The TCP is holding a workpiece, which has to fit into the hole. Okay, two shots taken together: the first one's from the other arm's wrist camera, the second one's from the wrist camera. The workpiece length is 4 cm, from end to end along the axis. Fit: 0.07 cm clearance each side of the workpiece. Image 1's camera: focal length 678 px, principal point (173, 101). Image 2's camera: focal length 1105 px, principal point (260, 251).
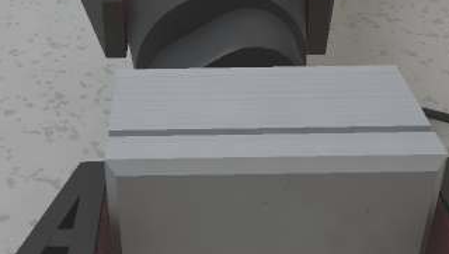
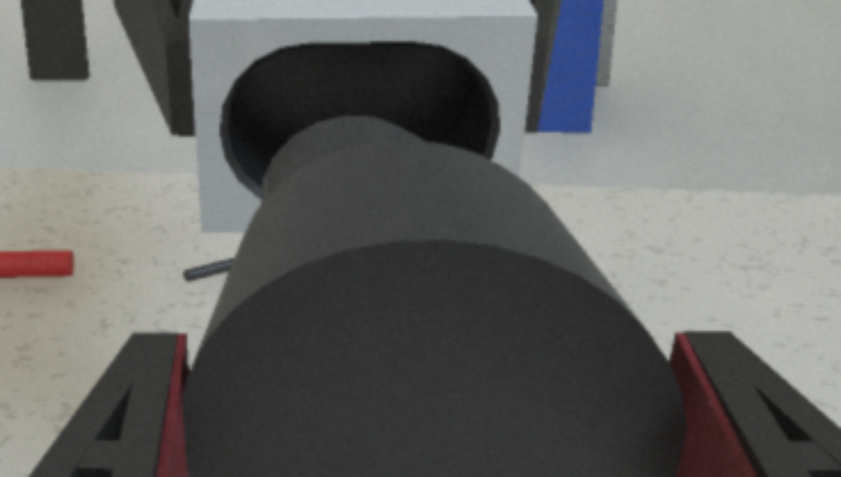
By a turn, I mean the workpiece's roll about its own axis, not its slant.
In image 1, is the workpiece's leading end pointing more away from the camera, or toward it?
toward
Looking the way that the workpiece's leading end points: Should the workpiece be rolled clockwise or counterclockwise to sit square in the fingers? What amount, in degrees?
counterclockwise, 31.3 deg
